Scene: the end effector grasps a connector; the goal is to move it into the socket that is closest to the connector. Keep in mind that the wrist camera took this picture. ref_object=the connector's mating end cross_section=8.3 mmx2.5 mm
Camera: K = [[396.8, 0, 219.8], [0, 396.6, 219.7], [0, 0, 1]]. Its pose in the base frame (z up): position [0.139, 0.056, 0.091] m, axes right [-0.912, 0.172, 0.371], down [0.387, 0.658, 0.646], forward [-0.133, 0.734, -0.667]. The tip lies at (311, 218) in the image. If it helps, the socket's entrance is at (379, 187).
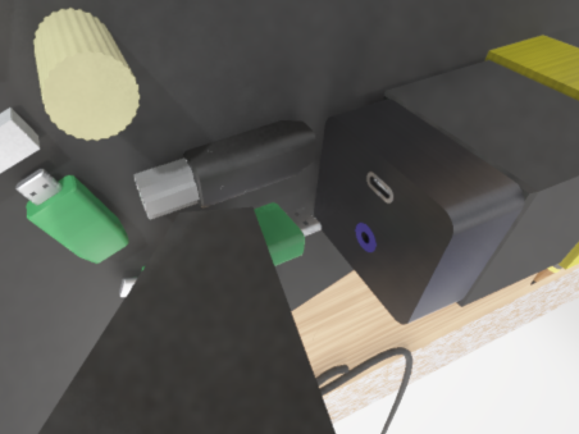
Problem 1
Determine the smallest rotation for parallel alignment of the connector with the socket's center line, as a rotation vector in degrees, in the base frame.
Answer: [0, 3, 3]

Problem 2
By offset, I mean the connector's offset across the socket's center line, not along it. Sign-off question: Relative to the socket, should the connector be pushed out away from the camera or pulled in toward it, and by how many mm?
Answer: Out away from the camera, 1.3 mm

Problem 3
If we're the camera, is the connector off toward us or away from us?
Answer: toward us

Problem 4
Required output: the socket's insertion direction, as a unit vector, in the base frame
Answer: [-0.99, 0.10, 0.00]
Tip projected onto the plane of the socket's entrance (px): (384, 192)
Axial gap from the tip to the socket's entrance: 22.0 mm
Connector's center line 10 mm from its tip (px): (278, 231)

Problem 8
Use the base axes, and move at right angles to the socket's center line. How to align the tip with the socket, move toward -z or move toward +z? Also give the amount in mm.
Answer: -z, 2.1 mm

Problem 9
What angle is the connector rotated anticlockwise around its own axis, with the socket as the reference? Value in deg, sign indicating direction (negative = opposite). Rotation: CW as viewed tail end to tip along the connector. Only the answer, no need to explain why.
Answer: 2.2

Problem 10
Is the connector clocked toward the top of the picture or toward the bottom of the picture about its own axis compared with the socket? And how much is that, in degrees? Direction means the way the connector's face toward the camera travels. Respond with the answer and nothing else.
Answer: Up, 2.2 degrees
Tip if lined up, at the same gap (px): (307, 212)
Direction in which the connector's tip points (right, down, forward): [0.90, -0.32, 0.28]

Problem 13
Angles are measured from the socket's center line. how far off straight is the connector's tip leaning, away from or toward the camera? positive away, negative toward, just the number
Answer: +4.2°
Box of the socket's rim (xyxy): [369, 176, 390, 198]
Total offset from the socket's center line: 2.1 mm
